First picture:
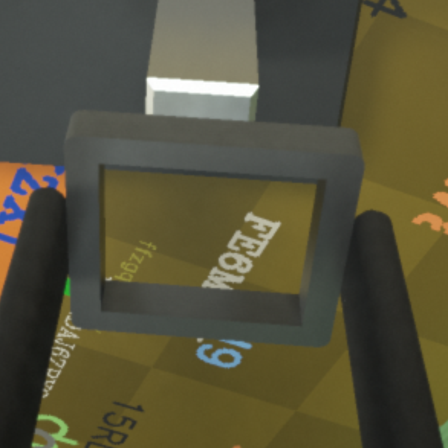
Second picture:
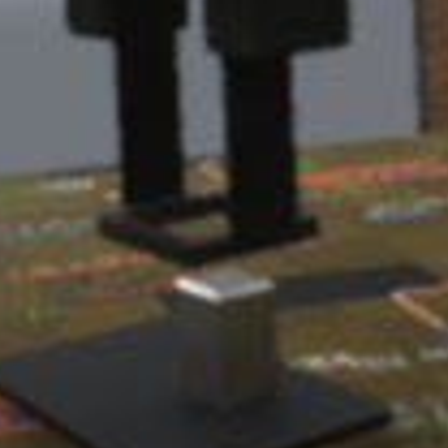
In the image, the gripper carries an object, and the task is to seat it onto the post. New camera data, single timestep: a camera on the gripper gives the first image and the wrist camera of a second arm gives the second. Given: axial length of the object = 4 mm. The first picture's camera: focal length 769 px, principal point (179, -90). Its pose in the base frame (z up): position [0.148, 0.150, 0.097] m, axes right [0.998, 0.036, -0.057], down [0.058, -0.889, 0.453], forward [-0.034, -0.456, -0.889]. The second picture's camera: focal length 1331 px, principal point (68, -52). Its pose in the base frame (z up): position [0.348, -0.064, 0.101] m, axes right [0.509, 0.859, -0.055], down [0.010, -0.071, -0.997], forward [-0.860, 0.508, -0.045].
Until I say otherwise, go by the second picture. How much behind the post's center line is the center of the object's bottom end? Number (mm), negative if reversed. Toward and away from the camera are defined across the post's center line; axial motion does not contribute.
-3.8
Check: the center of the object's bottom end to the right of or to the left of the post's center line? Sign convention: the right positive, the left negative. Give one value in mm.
-2.8
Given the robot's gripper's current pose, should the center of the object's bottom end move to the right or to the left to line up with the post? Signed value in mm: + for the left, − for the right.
-2.8
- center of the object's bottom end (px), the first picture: (207, 218)
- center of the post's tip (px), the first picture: (199, 129)
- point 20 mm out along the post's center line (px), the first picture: (192, 273)
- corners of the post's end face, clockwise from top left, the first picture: (153, 89), (250, 95), (243, 167), (151, 161)
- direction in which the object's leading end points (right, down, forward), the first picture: [0.06, -0.45, 0.89]
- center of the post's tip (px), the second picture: (224, 280)
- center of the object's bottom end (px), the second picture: (206, 237)
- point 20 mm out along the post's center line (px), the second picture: (219, 175)
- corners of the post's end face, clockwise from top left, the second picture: (181, 279), (230, 267), (267, 281), (218, 293)
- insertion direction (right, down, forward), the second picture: [0.06, 1.00, 0.04]
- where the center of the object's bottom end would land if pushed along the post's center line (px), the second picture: (209, 286)
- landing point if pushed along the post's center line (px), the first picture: (208, 157)
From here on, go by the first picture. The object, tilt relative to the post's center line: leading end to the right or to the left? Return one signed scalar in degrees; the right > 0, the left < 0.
0.0
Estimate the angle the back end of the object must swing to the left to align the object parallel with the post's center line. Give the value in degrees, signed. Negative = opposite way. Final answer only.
0.0
